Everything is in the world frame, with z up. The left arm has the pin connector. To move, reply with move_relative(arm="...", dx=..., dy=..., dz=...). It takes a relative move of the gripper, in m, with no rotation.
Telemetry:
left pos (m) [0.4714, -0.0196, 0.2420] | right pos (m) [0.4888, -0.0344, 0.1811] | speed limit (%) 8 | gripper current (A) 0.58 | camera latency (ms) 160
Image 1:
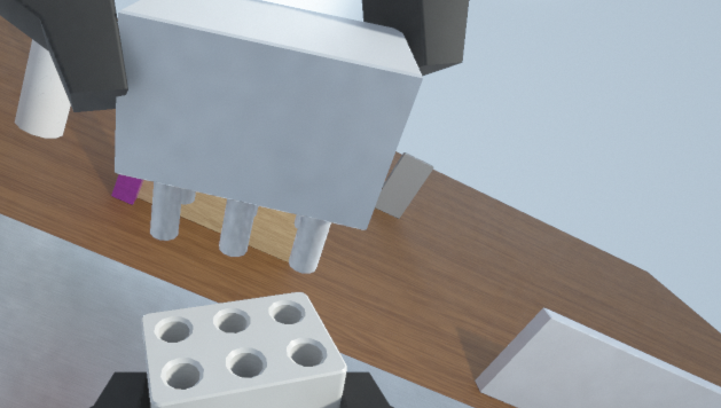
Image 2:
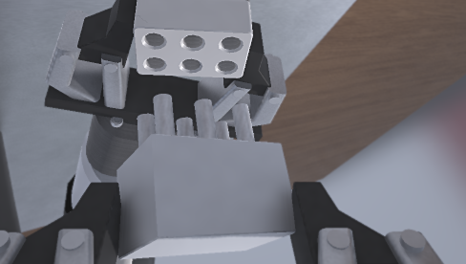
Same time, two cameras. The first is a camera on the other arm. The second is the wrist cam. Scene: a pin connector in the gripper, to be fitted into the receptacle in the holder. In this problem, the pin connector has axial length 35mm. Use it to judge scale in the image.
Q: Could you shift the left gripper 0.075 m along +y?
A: move_relative(arm="left", dx=0.0000, dy=0.0750, dz=0.0000)
